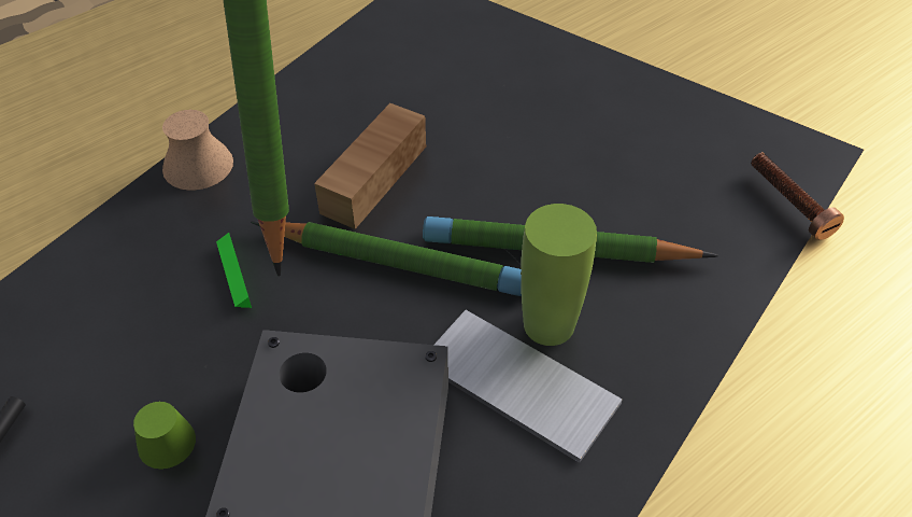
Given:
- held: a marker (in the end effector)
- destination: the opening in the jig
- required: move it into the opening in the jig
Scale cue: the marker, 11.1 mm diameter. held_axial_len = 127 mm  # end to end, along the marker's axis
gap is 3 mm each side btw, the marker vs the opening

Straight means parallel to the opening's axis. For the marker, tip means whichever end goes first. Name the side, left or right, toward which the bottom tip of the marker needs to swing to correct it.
right
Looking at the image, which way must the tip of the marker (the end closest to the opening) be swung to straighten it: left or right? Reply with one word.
right
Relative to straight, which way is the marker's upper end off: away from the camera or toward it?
Its upper end is off away from the camera.
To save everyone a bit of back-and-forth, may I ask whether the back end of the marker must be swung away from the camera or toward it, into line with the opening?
Toward
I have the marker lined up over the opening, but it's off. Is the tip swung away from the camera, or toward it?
Toward the camera.
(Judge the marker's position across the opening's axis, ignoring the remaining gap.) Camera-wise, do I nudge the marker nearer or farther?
nearer
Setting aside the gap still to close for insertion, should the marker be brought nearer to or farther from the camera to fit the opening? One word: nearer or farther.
nearer
